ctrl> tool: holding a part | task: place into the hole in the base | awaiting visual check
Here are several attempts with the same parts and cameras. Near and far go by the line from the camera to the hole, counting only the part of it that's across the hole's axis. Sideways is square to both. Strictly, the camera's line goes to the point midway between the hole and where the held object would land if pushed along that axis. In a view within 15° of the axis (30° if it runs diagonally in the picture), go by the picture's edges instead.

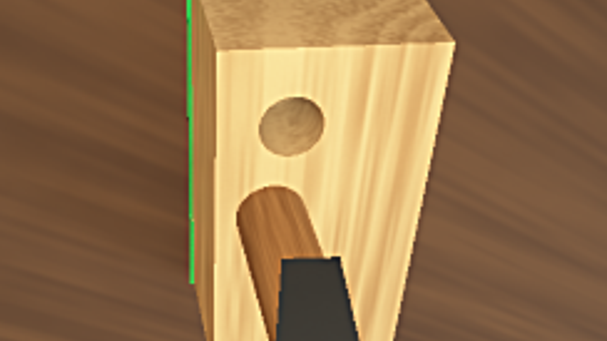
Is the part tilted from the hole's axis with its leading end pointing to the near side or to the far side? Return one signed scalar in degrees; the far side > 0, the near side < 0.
0
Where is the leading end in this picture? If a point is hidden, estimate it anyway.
(269,209)
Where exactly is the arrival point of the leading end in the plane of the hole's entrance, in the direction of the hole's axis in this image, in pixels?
(234,101)
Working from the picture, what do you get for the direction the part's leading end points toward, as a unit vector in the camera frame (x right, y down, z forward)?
[-0.20, -0.71, 0.67]
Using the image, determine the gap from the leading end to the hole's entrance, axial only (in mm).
30 mm

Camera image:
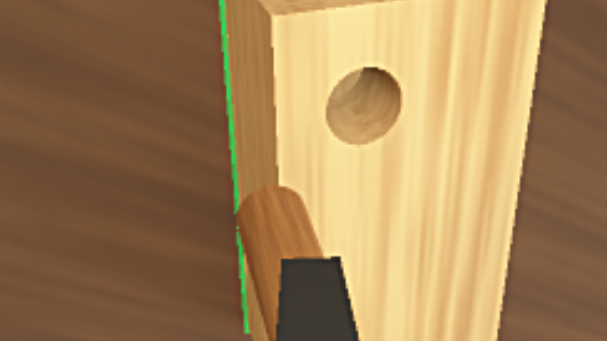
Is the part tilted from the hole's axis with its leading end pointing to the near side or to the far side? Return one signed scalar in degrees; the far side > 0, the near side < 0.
-4
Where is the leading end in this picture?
(269,209)
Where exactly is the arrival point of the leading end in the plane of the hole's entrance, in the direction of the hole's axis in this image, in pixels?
(259,192)
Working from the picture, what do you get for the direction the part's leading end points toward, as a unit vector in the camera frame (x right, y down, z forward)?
[-0.20, -0.71, 0.67]
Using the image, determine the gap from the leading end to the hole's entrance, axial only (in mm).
5 mm

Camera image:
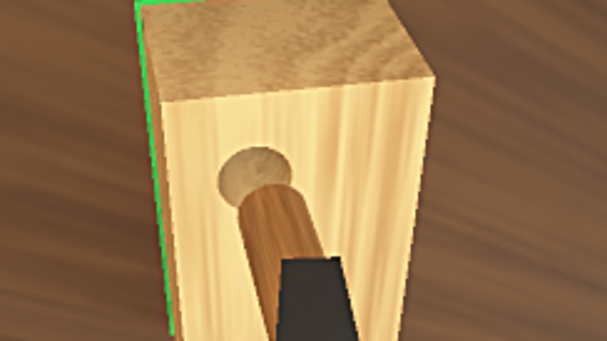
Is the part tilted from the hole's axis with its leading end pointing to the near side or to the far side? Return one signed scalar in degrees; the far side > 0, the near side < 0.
0
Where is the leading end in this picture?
(270,208)
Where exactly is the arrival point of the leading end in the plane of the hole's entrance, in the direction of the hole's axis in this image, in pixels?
(256,166)
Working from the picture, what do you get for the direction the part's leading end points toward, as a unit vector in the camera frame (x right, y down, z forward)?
[-0.20, -0.72, 0.67]
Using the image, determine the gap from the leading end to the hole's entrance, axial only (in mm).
10 mm
